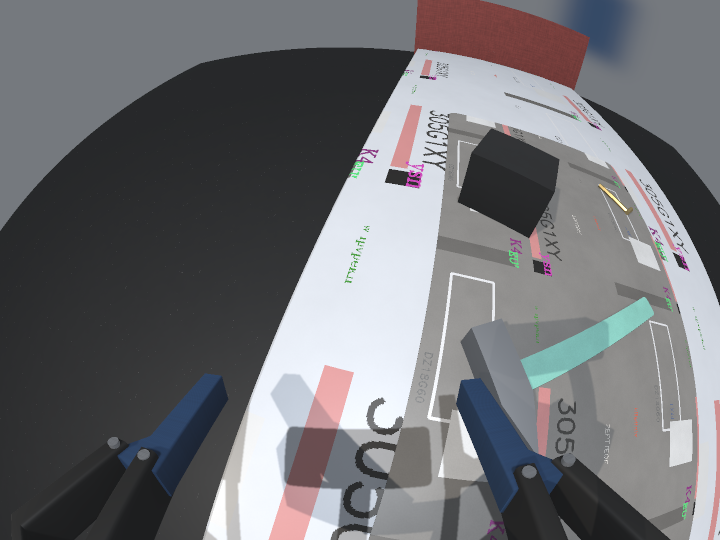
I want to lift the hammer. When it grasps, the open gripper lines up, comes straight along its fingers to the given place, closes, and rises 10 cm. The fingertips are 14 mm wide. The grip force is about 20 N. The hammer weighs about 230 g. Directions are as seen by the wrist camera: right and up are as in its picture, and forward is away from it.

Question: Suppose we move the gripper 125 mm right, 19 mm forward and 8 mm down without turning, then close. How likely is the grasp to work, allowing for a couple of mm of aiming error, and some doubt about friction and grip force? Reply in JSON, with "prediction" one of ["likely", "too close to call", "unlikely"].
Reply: {"prediction": "likely"}

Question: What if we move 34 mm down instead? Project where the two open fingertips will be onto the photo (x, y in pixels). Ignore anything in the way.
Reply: [235, 449] and [450, 455]

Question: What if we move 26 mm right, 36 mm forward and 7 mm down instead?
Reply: [298, 380] and [480, 375]

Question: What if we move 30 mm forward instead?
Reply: [248, 367] and [440, 370]

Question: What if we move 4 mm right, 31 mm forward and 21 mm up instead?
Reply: [253, 331] and [449, 331]

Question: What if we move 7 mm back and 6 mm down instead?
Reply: [221, 406] and [461, 412]

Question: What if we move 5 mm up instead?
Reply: [224, 378] and [459, 382]

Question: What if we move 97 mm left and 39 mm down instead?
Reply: [107, 417] and [248, 458]

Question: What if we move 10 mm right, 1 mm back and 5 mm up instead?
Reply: [243, 382] and [481, 382]
